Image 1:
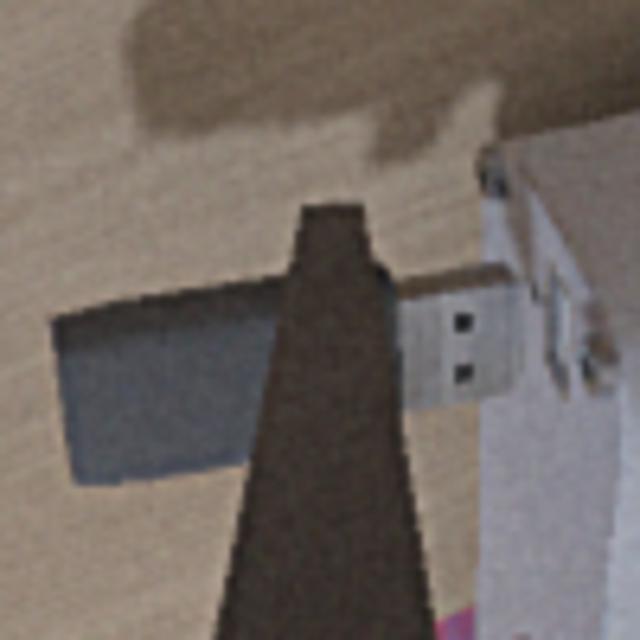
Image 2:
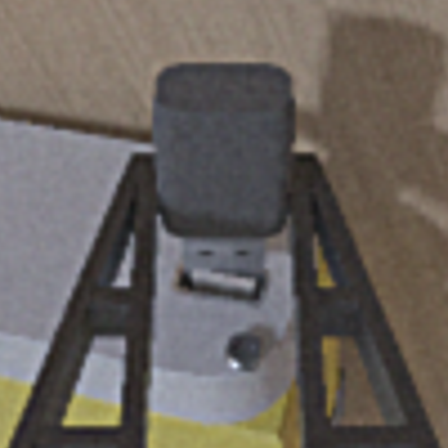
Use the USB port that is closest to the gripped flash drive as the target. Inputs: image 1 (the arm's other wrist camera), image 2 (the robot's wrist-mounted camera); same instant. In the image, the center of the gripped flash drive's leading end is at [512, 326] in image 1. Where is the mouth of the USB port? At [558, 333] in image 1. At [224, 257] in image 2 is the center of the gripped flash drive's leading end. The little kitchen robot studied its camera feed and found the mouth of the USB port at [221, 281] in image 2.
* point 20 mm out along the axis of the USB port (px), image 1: [351, 384]
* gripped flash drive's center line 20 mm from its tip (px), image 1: [305, 363]
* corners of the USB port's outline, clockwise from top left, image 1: [550, 266], [570, 303], [564, 398], [546, 361]
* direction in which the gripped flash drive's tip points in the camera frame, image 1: [0.97, -0.15, 0.19]
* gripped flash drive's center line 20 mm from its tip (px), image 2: [223, 186]
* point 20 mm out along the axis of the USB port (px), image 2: [206, 210]
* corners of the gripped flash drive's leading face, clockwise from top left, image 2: [183, 243], [264, 243], [265, 271], [182, 271]
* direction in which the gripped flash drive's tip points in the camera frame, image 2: [0.00, 0.52, 0.85]
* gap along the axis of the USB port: 3.7 mm
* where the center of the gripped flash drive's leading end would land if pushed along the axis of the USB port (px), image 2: [226, 269]
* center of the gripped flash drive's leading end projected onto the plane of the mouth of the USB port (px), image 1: [550, 317]
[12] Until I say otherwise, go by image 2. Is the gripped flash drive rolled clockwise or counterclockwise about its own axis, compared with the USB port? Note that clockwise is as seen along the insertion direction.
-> counterclockwise
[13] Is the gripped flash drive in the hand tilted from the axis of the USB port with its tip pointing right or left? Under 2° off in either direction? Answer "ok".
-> left
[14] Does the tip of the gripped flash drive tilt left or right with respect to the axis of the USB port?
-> left
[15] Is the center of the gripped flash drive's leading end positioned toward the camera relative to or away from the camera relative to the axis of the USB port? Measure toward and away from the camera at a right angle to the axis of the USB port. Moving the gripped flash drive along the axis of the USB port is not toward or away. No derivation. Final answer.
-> away
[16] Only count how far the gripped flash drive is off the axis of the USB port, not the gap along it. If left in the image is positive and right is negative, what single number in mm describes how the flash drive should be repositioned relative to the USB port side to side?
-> +1.1 mm
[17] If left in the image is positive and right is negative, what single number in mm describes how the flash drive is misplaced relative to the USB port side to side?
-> -1.1 mm
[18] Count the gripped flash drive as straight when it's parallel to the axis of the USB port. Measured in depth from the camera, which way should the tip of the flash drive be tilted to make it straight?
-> Toward the camera
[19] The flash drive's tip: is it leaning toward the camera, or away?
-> away
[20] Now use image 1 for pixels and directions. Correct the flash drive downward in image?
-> Yes
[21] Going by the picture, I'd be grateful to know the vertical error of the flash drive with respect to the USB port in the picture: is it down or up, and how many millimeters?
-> Up, 1.7 mm
